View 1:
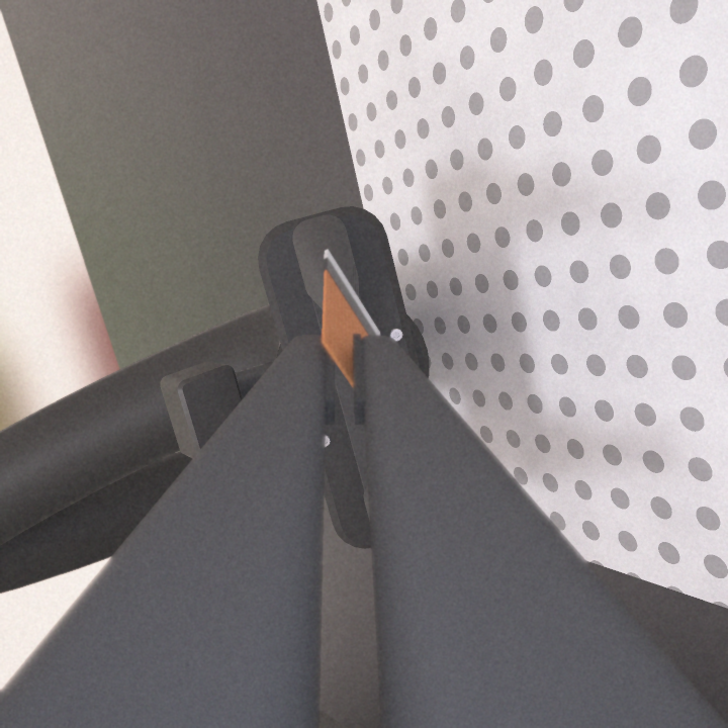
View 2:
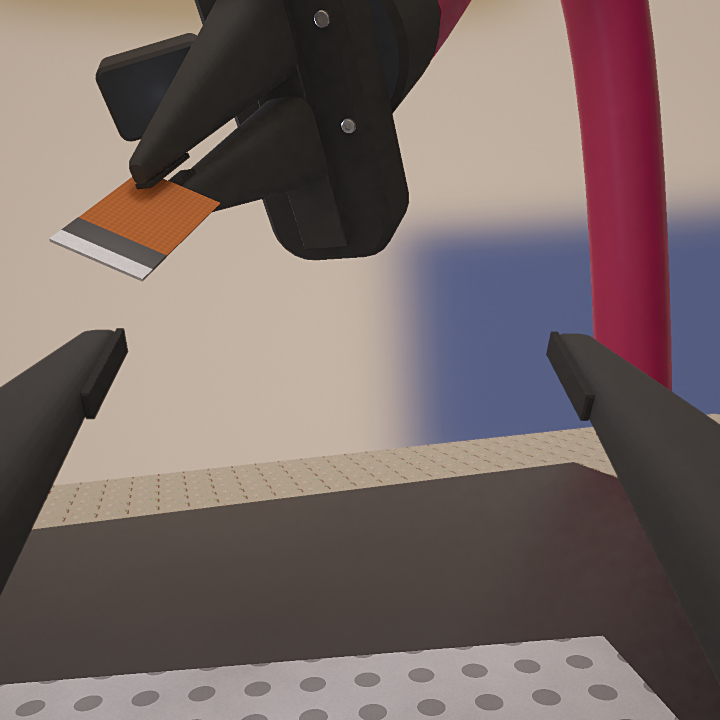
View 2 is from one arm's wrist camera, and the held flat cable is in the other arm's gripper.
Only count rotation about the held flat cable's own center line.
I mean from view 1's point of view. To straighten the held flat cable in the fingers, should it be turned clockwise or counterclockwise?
clockwise
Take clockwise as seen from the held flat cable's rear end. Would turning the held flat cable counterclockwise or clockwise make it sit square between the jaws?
clockwise
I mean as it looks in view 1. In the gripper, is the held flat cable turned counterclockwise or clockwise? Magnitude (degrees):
counterclockwise, 31 degrees
